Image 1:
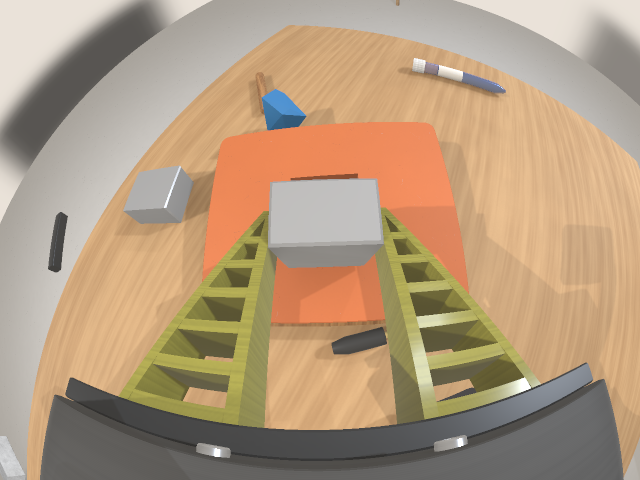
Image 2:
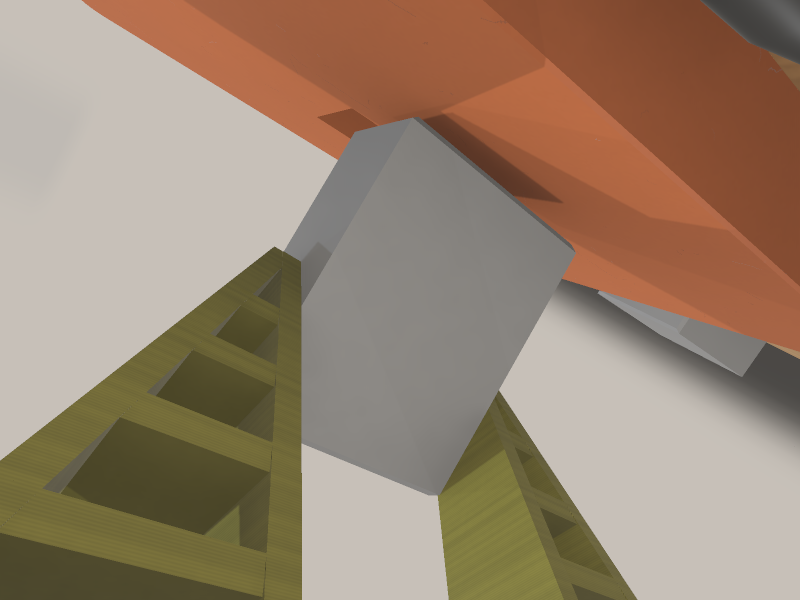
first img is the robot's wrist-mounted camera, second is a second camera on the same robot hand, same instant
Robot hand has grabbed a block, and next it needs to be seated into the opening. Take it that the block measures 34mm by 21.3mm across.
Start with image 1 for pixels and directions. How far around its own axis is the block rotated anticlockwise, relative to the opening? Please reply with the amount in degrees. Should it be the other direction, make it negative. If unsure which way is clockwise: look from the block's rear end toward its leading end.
0

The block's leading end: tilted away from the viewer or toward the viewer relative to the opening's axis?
away

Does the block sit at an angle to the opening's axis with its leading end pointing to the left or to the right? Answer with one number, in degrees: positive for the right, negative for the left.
-4

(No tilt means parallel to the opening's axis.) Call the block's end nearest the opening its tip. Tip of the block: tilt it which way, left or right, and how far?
4° to the right

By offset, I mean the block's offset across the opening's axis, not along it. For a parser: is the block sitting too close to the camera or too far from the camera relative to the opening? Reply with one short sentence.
It is too close to the camera.

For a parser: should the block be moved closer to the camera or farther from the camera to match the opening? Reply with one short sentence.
It should be moved farther from the camera.
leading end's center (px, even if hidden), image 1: [325, 244]
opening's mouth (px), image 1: [324, 194]
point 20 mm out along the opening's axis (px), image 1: [320, 174]
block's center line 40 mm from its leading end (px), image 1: [324, 215]
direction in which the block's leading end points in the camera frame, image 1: [0.02, 0.24, 0.97]
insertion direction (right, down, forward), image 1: [0.10, 0.28, 0.95]
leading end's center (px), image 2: [466, 186]
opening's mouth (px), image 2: [407, 162]
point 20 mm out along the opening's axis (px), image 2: [362, 249]
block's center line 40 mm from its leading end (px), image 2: [338, 406]
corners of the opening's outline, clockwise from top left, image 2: [316, 117], [351, 108], [502, 209], [447, 201]
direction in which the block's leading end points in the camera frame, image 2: [0.50, -0.86, 0.05]
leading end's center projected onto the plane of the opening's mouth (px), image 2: [477, 164]
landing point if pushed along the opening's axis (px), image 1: [326, 246]
